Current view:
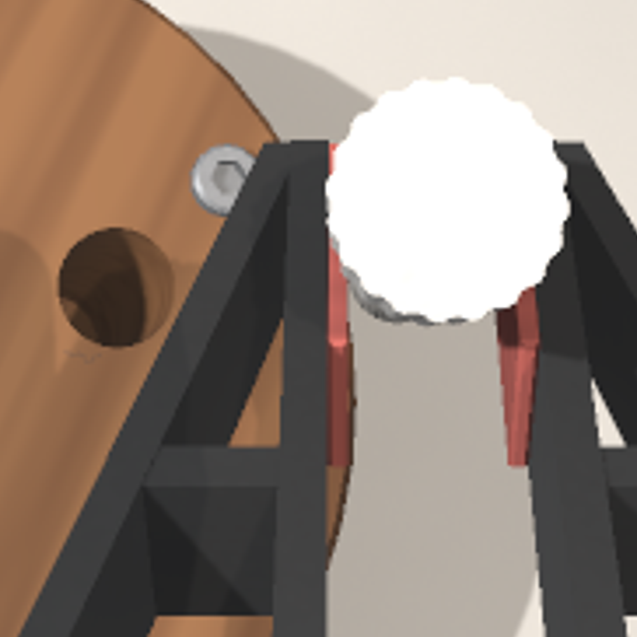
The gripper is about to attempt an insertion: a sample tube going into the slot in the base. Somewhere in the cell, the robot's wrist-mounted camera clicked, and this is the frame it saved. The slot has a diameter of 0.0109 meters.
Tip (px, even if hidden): (397, 272)
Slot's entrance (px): (117, 286)
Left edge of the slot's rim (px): (57, 283)
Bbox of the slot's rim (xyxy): [57, 227, 175, 347]
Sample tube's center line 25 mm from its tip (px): (406, 258)
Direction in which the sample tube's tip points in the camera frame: [0.00, 0.21, 0.98]
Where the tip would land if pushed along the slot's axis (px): (333, 306)
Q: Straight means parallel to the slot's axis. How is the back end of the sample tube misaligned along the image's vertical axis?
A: Tilted down
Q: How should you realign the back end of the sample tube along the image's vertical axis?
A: Tilt it up
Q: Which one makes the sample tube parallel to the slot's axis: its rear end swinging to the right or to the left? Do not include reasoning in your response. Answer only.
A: Right
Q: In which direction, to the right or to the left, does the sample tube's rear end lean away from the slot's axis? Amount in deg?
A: 19° left
